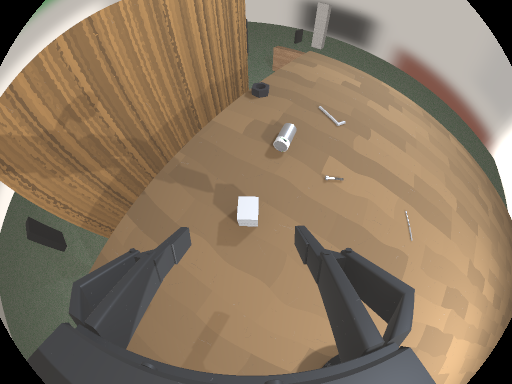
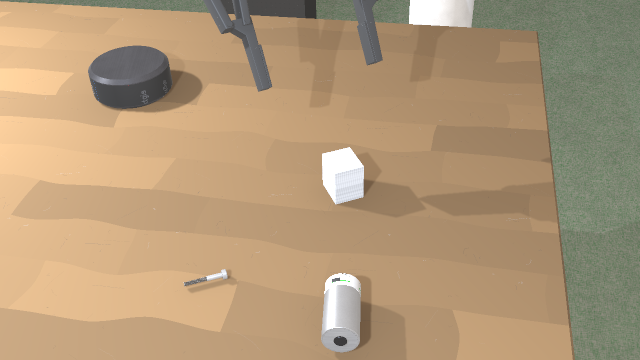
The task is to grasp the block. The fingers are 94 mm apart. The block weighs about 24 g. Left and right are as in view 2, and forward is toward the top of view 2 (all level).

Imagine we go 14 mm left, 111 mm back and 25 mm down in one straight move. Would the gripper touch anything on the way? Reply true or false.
false
